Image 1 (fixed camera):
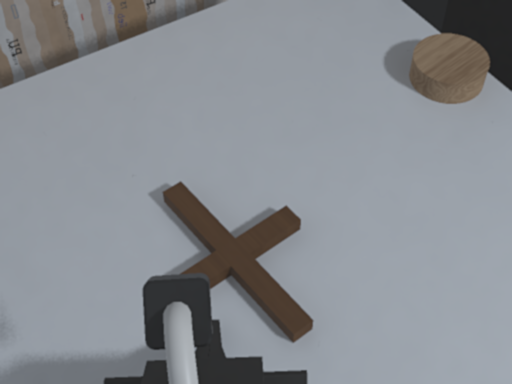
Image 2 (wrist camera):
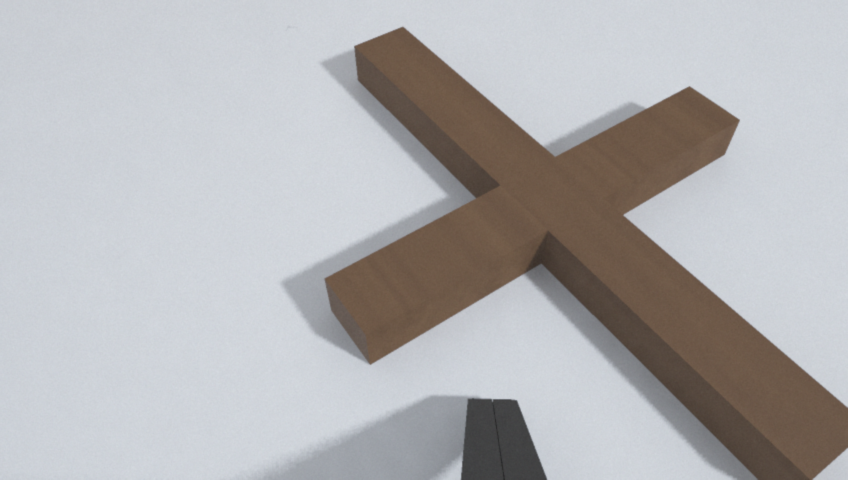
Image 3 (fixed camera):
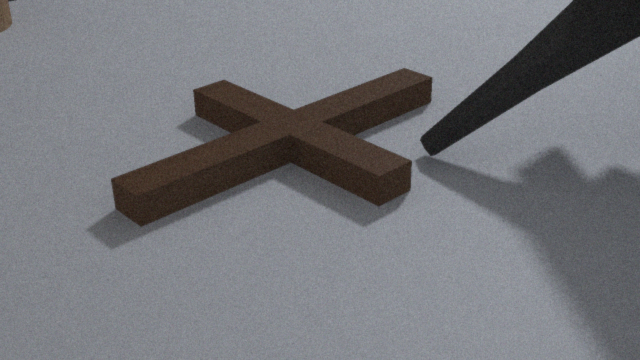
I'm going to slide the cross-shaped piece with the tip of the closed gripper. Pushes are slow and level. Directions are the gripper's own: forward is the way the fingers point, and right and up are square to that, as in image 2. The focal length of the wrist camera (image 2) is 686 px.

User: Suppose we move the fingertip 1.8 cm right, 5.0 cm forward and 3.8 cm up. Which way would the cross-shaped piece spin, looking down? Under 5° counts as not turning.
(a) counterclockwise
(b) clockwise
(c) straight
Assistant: c

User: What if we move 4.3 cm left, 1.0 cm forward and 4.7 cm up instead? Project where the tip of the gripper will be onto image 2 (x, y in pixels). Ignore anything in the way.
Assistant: (294, 176)

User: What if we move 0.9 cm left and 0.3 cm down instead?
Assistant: (449, 421)
